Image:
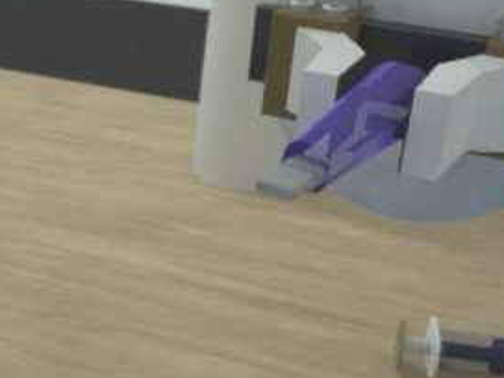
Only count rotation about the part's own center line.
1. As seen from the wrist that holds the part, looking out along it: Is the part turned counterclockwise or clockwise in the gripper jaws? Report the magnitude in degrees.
5° counterclockwise
